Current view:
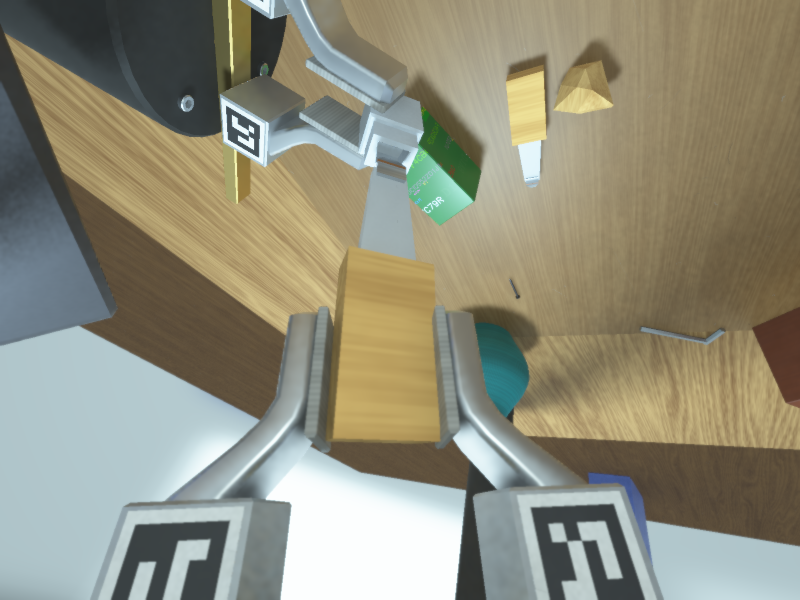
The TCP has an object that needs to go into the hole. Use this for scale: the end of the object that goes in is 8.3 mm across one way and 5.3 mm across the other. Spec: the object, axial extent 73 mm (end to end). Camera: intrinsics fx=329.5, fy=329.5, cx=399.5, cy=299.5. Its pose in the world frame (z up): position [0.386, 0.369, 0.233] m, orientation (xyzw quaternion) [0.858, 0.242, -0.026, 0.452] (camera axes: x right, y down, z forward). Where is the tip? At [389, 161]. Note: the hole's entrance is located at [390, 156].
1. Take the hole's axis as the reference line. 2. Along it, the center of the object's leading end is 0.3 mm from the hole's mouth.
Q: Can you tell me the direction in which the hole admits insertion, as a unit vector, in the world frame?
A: [-0.31, -0.04, -0.95]
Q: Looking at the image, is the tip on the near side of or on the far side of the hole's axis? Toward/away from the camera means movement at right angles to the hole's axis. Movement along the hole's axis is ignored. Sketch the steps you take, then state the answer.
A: Tip at [389, 161], hole at [390, 156]
Gap along the axis ≈ 0.3 mm
Pushed straight in, it lands at [389, 160]
Its miss has a component of 4.1 px to the far side
Scale that way ≈ 3.18 px/mm
Offset = 4.1 / 3.18 = 1.3 mm
=> Far side
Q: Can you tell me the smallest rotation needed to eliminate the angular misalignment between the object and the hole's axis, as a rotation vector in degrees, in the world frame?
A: [-7, 0, 2]
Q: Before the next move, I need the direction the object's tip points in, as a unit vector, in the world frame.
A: [-0.31, 0.08, -0.95]
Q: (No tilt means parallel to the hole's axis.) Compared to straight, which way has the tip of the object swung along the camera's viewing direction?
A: Toward the camera
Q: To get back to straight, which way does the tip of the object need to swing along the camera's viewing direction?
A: Away from the camera
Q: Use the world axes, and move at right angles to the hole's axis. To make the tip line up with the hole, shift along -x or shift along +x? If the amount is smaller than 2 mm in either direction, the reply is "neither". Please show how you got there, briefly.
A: Move right ≈ 0.5 mm, along [0.87, 0.39, -0.30]
Move to the far side ≈ -1.3 mm, along [0.39, -0.92, -0.09]
x: 0.5 × 0.87 + -1.3 × 0.39 = -0.1 mm
=> neither
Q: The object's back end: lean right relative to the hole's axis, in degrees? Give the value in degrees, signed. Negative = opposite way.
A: -3
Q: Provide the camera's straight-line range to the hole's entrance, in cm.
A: 10.1 cm
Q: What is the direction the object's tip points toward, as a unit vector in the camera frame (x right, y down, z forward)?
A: [0.01, -0.90, 0.44]
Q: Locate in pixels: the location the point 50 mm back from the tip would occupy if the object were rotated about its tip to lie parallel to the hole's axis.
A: [393, 313]
